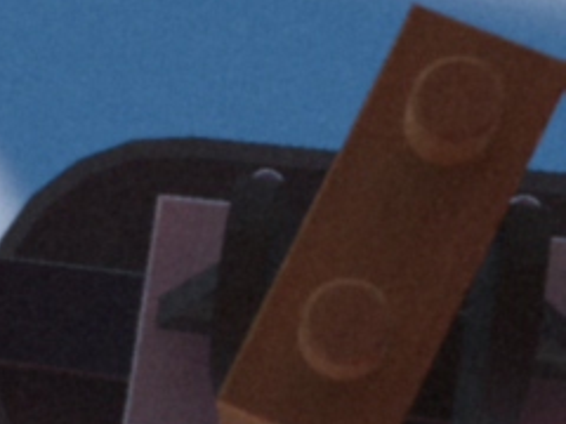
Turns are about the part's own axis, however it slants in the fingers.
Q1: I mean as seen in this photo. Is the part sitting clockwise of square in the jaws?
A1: yes
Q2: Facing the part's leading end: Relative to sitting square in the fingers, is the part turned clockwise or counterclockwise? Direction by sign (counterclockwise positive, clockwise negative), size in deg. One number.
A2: -17
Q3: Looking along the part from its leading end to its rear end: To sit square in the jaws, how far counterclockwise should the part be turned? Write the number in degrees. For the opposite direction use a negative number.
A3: 17
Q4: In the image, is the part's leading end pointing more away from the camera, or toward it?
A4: toward
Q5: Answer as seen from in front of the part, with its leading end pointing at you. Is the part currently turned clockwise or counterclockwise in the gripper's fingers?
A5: clockwise
